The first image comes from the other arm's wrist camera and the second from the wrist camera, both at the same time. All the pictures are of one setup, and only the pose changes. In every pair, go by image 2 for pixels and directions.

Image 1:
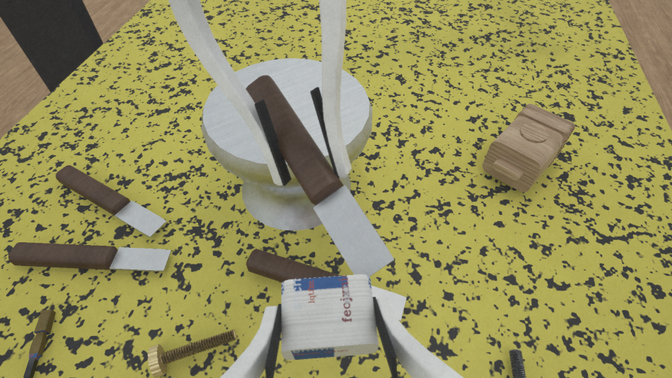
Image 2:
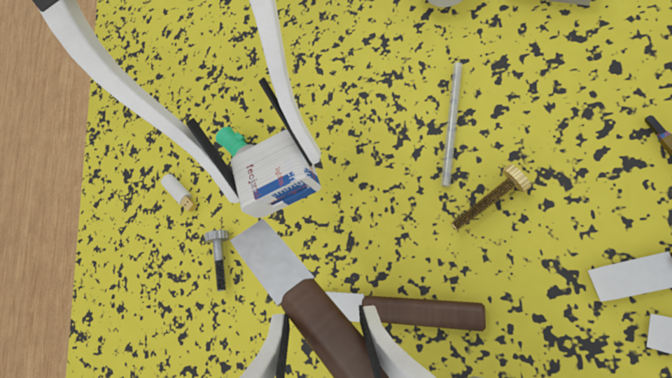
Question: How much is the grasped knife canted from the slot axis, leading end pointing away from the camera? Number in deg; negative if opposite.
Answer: 17
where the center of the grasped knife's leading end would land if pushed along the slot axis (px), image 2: [244, 219]

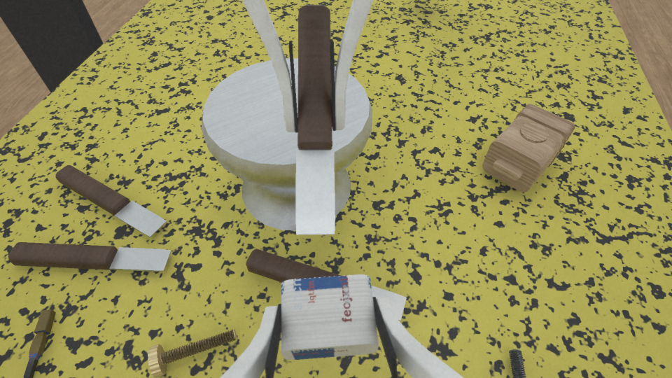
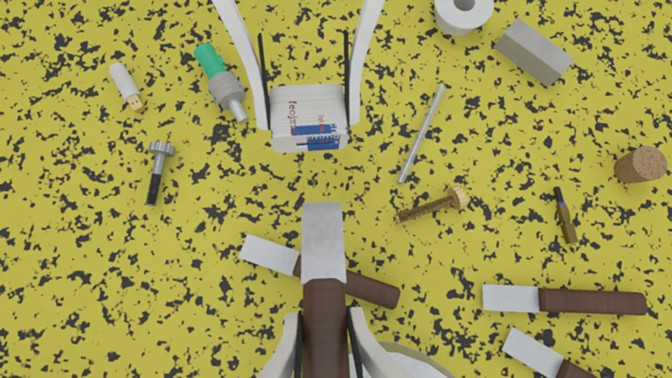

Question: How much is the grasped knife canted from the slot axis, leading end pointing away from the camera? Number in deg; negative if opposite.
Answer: 20
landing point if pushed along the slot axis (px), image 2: [317, 149]

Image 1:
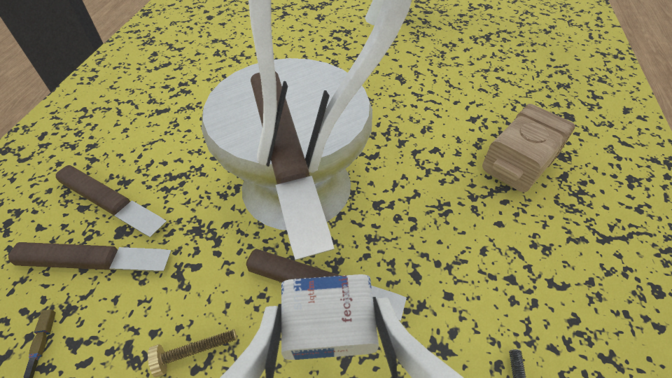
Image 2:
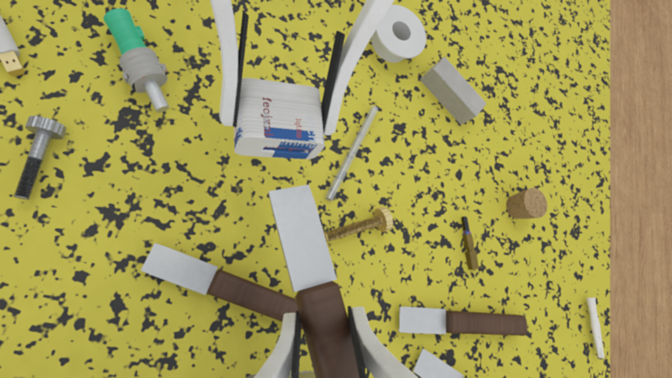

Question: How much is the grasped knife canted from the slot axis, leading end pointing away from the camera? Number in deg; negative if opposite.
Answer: -4
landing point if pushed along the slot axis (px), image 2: [286, 153]

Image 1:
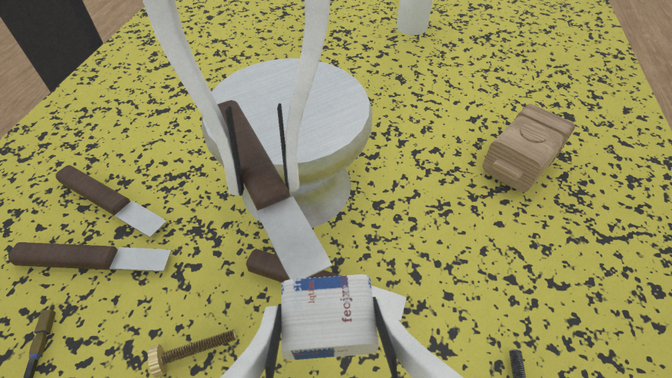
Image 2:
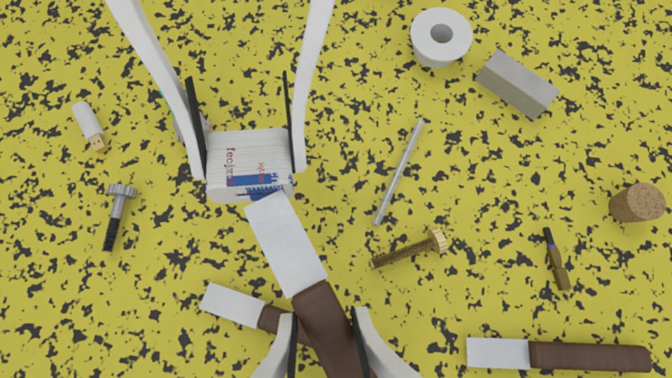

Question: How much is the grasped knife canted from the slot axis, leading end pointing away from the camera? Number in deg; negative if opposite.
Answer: -3
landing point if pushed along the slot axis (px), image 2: [262, 190]

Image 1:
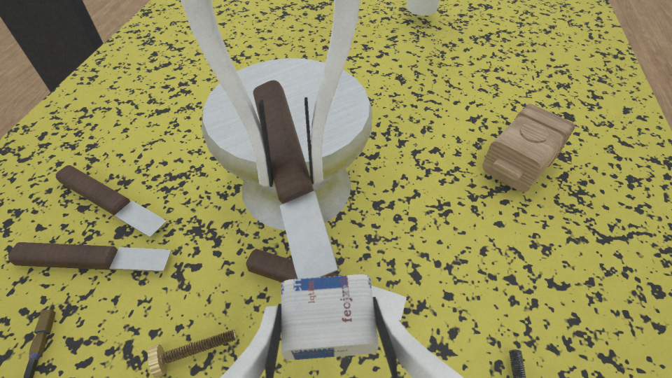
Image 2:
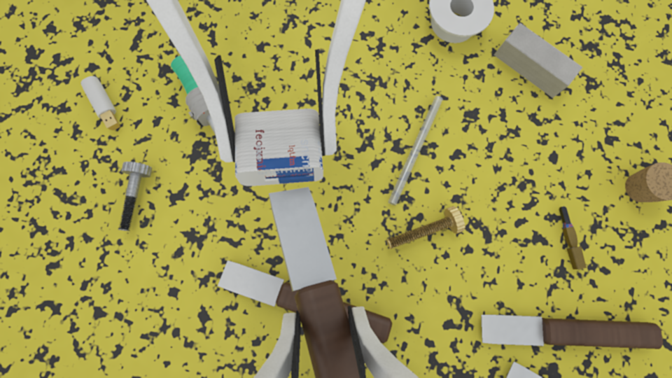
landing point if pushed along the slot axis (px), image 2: [288, 179]

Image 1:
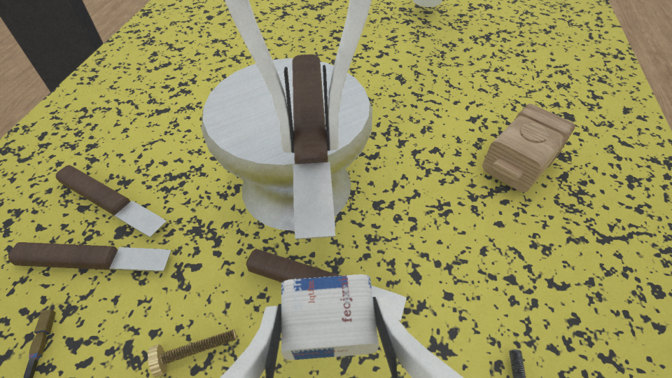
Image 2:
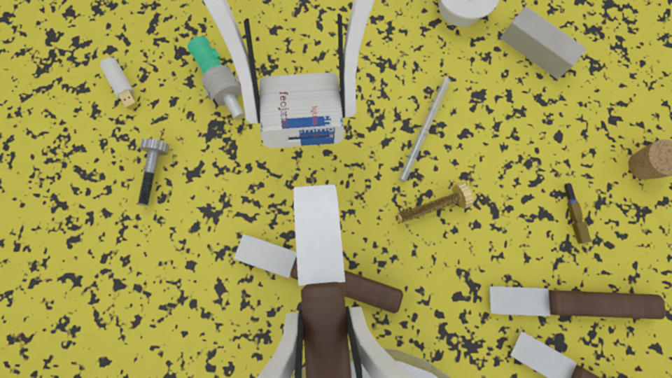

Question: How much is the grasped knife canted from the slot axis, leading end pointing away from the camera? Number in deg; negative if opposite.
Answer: 0
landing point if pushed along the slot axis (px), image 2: [311, 138]
